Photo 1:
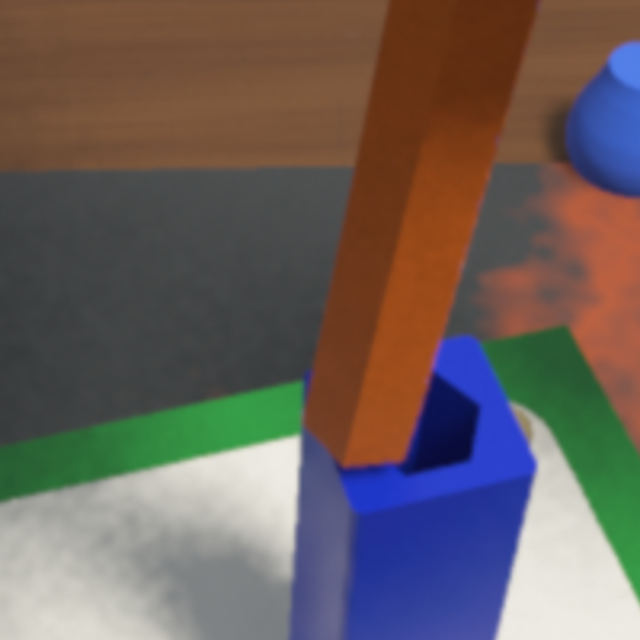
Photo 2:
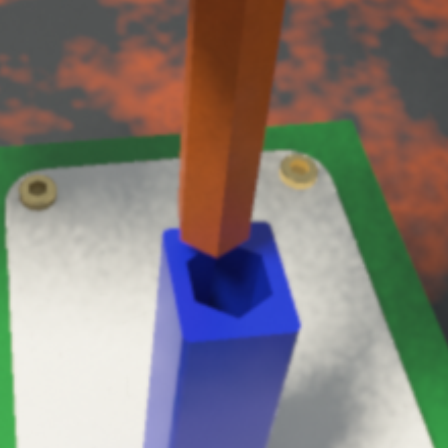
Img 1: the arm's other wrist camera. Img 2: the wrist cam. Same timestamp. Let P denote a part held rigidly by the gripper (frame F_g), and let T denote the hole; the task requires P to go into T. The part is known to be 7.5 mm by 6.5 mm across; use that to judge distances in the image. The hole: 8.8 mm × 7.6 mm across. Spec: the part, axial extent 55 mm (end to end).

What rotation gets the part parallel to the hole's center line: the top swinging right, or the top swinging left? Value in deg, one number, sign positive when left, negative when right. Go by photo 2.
-1
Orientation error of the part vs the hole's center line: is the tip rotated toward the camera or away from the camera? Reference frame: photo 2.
away
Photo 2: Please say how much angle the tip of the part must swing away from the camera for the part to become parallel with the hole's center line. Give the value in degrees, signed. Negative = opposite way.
-5
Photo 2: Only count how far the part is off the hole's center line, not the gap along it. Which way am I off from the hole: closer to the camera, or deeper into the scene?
Deeper into the scene.
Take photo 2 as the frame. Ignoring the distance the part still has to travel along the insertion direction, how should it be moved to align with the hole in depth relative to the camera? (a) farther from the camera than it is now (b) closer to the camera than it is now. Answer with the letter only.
b
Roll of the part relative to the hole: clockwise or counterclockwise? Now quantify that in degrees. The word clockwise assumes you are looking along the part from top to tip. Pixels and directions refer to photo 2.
6° clockwise
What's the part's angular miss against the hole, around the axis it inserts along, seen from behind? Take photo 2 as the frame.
6 degrees clockwise
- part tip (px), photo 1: (361, 418)
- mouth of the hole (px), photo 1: (417, 419)
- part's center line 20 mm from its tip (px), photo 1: (415, 201)
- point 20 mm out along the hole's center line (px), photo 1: (447, 203)
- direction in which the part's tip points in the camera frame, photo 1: [-0.08, 0.74, 0.66]
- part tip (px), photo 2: (212, 222)
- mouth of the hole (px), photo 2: (228, 277)
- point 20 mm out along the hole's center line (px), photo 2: (253, 140)
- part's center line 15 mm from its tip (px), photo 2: (222, 129)
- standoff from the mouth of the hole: 3.0 mm
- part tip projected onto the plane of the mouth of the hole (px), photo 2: (209, 240)
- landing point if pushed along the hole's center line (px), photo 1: (358, 446)
